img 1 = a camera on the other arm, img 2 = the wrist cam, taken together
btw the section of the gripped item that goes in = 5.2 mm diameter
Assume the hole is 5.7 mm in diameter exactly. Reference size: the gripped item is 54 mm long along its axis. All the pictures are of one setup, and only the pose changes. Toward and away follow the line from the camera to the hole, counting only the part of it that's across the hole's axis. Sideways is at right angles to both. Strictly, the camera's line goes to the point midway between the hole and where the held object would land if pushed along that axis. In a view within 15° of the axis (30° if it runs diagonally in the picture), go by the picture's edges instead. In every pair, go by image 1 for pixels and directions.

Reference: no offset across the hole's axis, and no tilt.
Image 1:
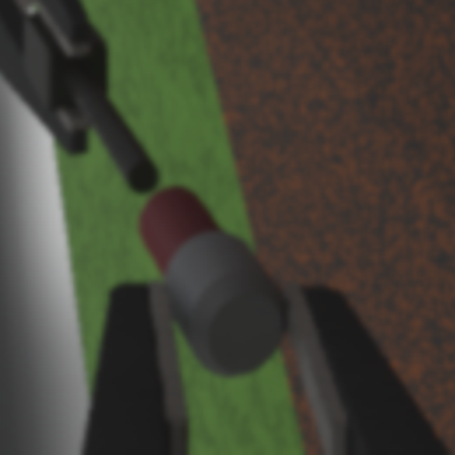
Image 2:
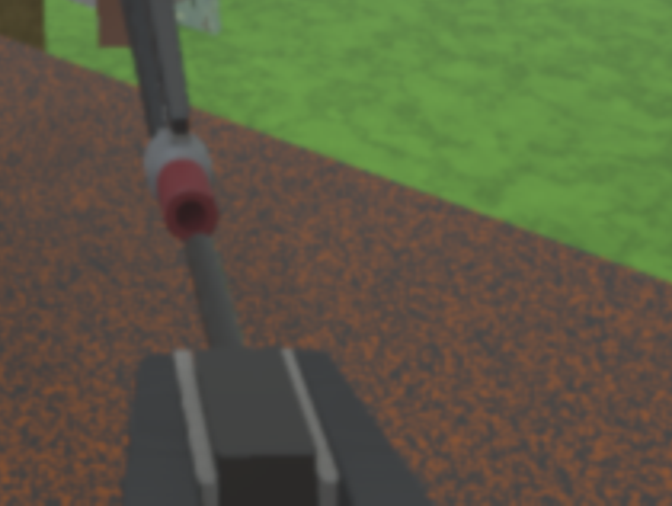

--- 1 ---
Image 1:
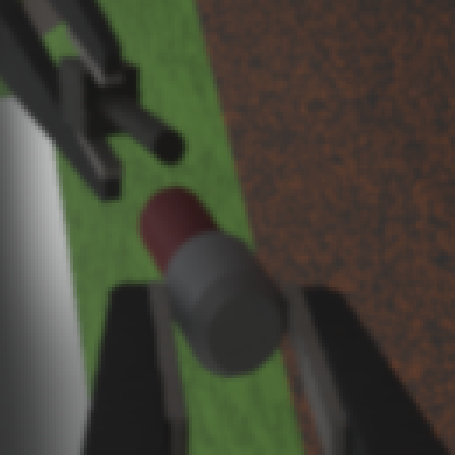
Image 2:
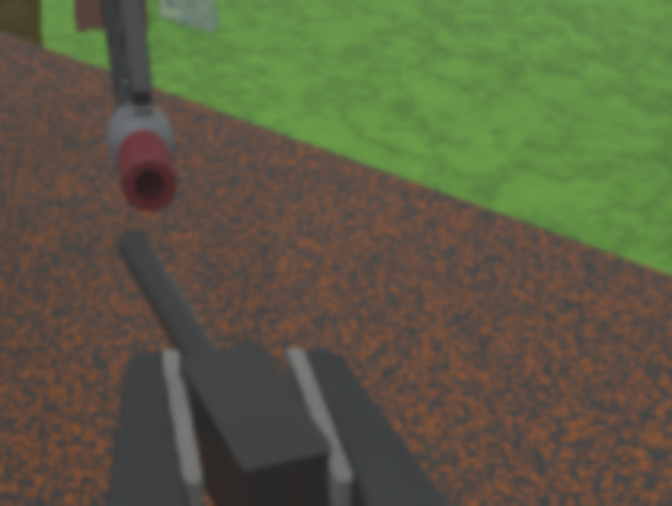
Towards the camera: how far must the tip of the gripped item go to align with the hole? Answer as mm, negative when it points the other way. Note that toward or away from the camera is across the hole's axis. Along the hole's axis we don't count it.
-0.9
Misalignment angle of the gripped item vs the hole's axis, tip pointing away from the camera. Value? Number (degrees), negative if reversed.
-14

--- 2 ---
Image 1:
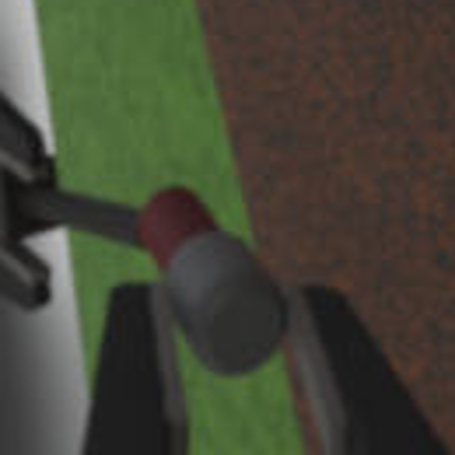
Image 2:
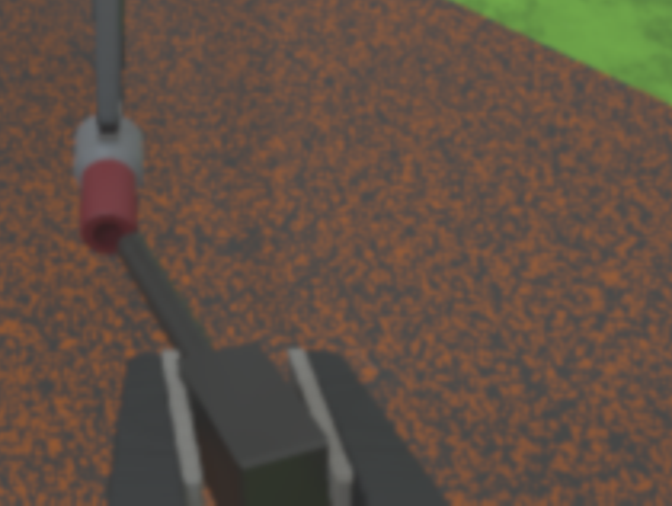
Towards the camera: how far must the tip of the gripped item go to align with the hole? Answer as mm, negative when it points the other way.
2.5
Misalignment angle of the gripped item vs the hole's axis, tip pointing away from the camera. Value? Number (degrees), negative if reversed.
-8
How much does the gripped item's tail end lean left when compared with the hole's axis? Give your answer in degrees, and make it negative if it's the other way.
24

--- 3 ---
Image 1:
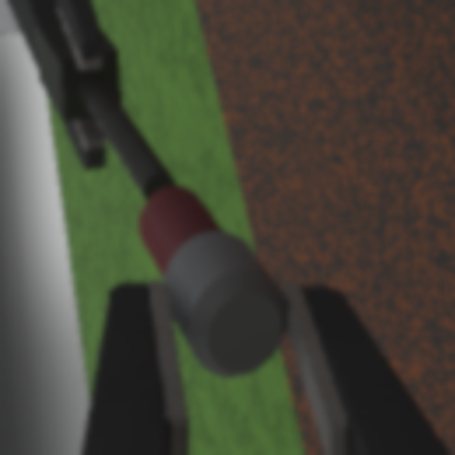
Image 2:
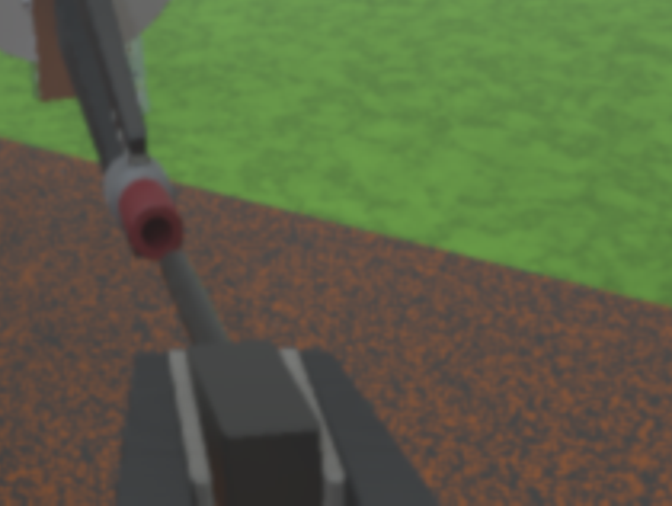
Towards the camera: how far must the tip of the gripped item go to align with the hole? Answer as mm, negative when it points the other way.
1.9
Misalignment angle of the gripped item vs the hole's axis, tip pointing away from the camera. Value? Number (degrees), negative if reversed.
0
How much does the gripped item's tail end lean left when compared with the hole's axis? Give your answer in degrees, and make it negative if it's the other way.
0
